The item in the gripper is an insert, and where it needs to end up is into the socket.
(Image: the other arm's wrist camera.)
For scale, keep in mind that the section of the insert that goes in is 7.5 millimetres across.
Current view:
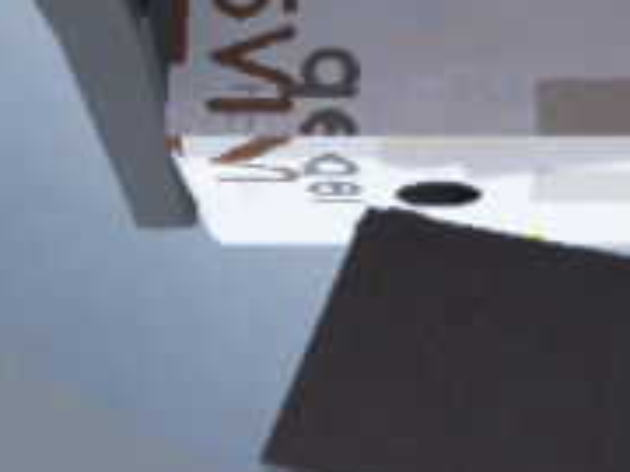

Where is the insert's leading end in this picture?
(396, 228)

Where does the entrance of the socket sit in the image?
(438, 194)

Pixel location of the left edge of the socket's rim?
(394, 194)

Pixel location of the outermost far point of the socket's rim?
(438, 208)

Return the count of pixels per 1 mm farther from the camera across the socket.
3.6

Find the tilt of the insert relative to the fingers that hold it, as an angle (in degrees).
71°

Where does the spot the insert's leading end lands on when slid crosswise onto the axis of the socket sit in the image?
(438, 249)

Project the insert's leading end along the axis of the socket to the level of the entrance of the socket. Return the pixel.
(396, 171)

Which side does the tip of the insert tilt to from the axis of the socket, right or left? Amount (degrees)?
right, 1°

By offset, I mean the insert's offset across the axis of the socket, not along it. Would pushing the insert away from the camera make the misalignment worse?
No

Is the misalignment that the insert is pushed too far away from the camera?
No

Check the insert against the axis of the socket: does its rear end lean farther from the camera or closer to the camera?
closer
